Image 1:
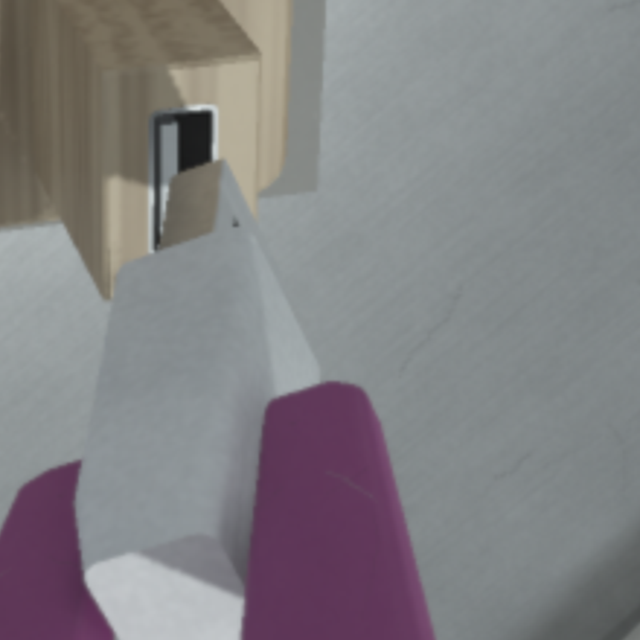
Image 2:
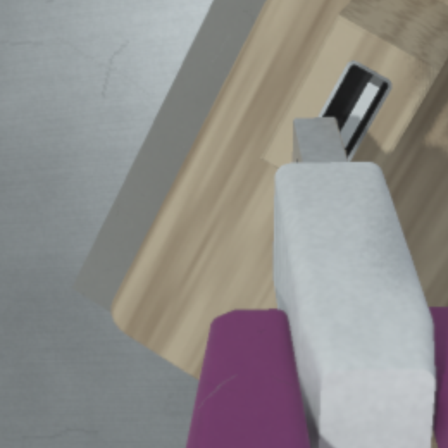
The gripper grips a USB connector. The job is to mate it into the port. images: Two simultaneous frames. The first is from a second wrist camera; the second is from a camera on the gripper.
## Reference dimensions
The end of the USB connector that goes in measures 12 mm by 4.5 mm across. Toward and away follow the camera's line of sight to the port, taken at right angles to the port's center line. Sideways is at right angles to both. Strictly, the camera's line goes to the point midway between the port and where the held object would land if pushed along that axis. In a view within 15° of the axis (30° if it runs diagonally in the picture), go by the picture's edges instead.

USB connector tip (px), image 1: (229, 231)
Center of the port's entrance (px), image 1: (182, 182)
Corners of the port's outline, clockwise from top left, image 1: (153, 114), (213, 107), (210, 247), (153, 254)
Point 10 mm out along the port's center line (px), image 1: (220, 240)
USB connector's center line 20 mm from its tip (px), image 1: (211, 385)
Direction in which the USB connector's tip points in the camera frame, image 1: [0.08, -0.56, 0.82]
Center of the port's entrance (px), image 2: (346, 117)
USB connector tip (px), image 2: (313, 167)
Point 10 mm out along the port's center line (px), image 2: (325, 146)
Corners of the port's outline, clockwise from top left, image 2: (352, 62), (390, 84), (340, 171), (303, 149)
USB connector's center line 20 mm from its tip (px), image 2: (336, 267)
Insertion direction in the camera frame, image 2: [0.35, -0.27, 0.90]
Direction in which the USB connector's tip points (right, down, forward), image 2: [0.00, -0.38, 0.93]
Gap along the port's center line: 12 mm
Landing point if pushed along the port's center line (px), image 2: (338, 131)
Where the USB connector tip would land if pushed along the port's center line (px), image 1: (183, 160)
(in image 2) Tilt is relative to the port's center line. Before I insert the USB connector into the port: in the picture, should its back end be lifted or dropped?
Lifted
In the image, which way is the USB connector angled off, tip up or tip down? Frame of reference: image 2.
Tip up
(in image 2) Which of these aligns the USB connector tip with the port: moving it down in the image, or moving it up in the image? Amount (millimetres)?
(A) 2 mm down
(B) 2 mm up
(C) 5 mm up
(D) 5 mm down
B
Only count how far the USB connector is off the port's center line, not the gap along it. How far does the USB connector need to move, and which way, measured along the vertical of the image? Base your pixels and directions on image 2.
2 mm toward the top
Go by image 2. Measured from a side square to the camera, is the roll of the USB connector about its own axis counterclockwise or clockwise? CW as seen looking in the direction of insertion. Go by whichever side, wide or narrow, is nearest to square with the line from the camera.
Clockwise
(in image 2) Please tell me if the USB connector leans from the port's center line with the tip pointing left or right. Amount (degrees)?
20 degrees left
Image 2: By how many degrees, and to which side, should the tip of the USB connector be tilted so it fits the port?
20° to the right
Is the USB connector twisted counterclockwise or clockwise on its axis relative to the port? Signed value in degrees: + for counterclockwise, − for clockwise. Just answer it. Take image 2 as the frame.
+25
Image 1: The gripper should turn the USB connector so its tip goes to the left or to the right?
So the tip goes to the left.
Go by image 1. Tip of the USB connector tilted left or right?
Right
